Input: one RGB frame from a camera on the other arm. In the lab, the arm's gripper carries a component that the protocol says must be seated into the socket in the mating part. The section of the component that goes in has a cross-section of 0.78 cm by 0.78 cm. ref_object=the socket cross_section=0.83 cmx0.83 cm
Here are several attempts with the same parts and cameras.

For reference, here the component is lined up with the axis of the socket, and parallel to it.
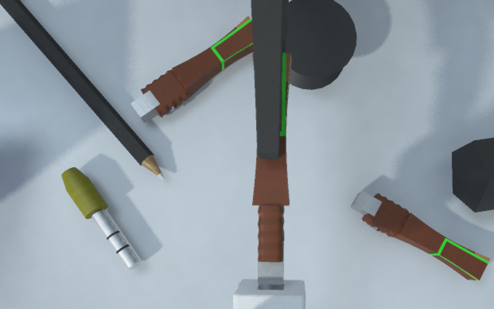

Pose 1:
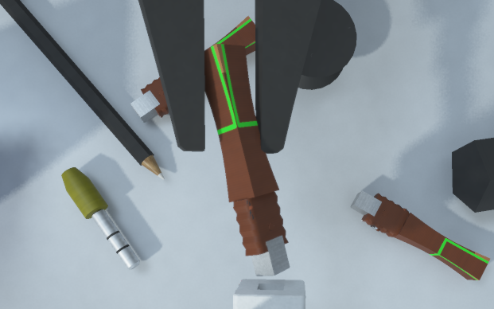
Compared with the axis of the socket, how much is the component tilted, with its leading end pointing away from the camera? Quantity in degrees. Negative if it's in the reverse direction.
1
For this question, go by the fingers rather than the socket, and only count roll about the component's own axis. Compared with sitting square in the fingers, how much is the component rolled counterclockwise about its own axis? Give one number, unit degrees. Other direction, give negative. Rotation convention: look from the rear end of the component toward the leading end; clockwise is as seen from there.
30
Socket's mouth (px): (271, 286)
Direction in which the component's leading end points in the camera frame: [0.24, 0.96, 0.14]

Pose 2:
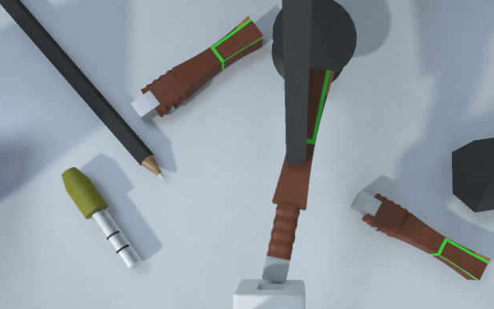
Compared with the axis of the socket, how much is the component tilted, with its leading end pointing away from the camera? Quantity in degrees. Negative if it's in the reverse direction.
-6
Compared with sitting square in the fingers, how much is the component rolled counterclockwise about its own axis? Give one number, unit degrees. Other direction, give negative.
-1
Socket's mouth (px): (271, 286)
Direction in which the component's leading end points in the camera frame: [-0.20, 0.98, 0.03]

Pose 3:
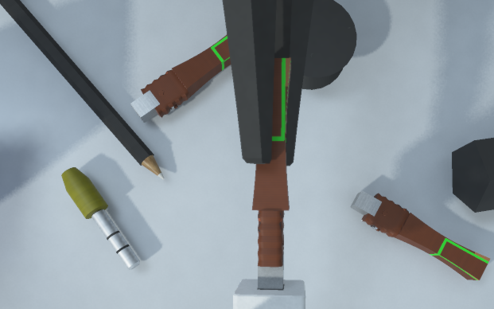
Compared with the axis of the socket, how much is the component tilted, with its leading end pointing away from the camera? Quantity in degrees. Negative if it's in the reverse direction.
0
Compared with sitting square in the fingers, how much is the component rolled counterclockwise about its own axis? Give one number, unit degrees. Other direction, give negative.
19
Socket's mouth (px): (271, 286)
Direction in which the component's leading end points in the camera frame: [-0.01, 0.99, 0.14]

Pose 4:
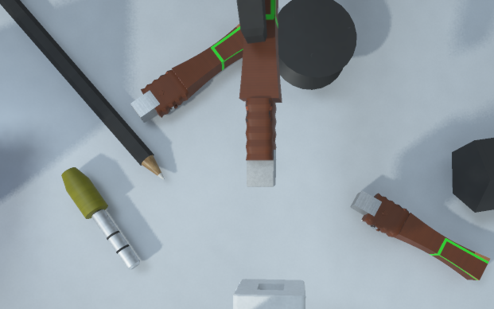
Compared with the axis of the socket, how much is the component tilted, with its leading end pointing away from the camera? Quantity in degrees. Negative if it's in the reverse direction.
3
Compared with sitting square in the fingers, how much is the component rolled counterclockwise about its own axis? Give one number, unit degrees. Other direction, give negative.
0
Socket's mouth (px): (271, 286)
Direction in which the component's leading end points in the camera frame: [0.00, 0.98, 0.19]

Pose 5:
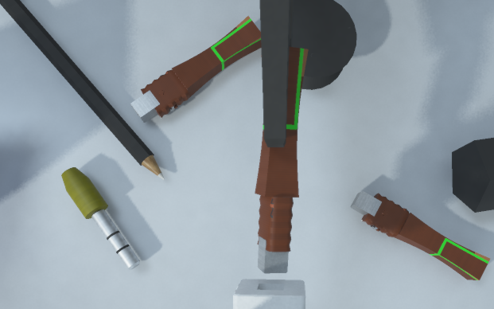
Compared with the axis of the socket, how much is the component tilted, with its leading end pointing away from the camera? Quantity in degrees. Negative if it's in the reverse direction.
2
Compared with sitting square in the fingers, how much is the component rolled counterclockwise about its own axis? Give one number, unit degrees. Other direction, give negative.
21
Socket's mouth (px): (271, 286)
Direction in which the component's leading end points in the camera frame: [-0.05, 0.98, 0.17]

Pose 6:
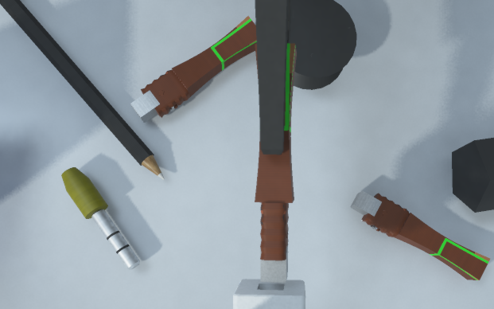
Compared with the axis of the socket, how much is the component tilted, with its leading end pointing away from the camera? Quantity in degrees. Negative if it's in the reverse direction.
2
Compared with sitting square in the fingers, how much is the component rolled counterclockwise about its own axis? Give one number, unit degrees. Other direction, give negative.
-2
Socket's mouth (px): (271, 286)
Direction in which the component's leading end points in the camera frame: [-0.01, 0.99, 0.17]

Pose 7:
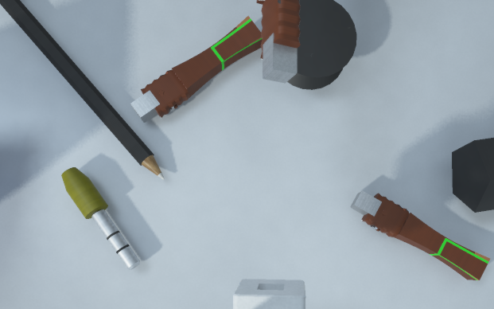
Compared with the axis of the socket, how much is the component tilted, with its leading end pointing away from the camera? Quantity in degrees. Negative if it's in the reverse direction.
-11
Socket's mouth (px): (271, 286)
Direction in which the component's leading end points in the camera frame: [-0.01, 1.00, -0.06]
